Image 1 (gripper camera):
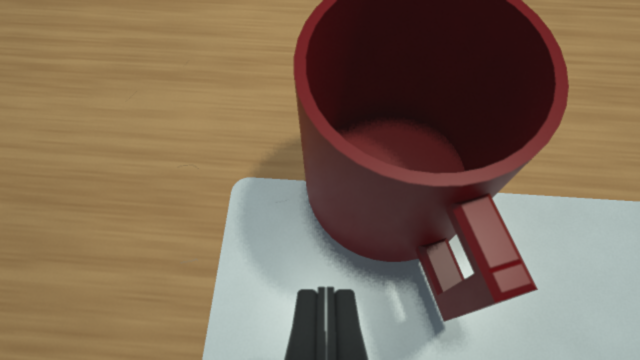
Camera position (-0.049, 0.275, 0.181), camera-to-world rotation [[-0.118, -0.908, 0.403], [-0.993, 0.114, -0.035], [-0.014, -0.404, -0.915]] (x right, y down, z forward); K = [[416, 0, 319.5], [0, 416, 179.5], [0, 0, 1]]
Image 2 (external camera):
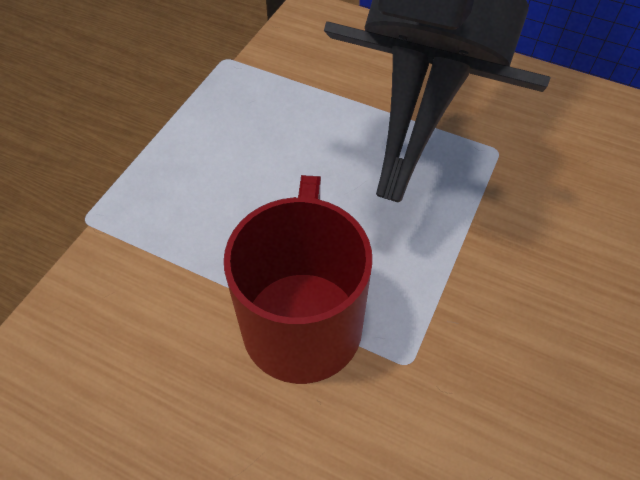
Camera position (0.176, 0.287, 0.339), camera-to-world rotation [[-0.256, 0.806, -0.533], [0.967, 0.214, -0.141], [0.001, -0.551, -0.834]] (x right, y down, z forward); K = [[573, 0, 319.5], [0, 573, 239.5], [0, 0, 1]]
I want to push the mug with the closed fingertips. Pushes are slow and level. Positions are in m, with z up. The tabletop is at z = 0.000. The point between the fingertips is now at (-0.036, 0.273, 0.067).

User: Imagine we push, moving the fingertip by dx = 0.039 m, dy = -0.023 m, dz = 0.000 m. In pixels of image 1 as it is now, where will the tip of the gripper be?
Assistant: (387, 165)

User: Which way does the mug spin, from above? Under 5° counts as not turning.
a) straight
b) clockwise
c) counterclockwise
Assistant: a

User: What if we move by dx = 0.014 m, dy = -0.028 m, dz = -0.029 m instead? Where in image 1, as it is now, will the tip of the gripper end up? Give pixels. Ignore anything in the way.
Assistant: (402, 267)

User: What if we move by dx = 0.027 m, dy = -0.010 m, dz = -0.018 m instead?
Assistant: (346, 227)
